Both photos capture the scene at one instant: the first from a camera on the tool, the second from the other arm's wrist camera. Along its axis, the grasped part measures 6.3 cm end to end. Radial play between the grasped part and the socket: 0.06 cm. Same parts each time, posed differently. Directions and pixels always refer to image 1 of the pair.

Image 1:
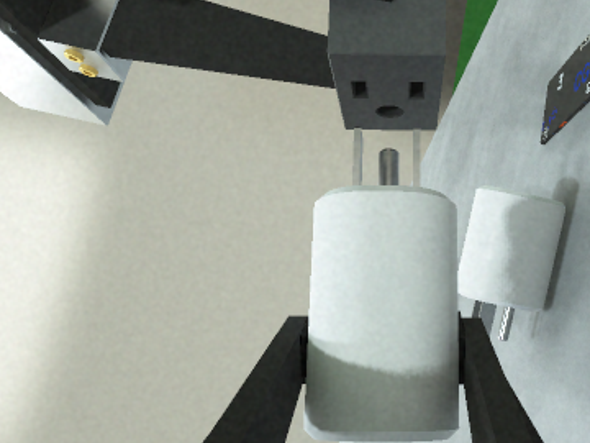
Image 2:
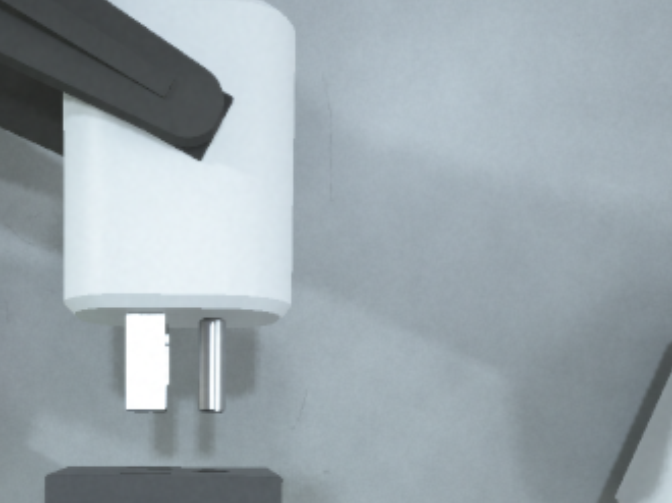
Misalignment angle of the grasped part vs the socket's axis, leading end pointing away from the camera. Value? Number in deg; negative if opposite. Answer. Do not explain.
0.0

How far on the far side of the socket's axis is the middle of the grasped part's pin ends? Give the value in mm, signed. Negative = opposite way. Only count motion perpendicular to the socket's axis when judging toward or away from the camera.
0.0

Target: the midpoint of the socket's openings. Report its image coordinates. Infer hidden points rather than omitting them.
[389, 100]

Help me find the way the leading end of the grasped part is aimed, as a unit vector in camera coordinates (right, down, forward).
[0.00, -0.97, 0.24]

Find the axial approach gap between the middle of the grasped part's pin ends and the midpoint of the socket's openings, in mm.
10.1

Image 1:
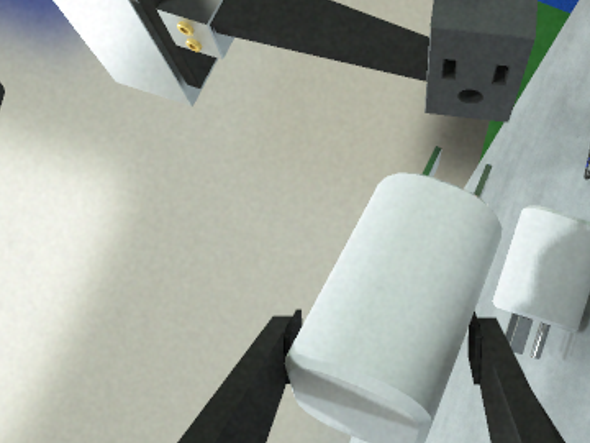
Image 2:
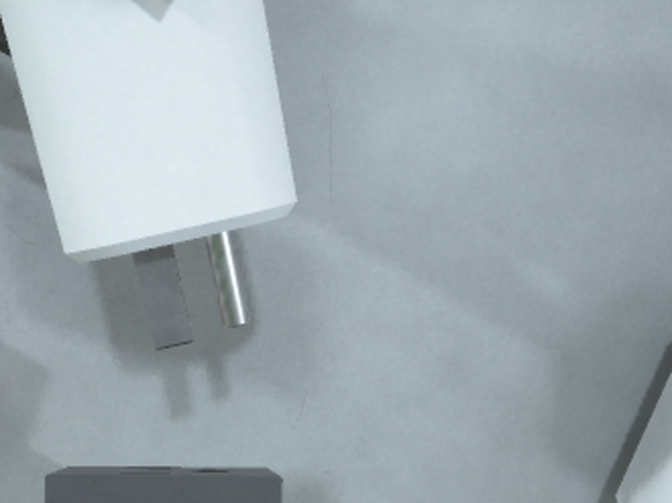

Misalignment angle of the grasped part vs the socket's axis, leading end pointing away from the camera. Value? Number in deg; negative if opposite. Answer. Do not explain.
14.3

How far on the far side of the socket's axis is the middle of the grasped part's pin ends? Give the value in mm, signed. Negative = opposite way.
4.3

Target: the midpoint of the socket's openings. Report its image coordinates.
[472, 84]

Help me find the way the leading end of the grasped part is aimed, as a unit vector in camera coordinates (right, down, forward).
[0.35, -0.77, 0.53]

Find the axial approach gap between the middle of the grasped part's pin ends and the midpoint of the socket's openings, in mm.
23.7
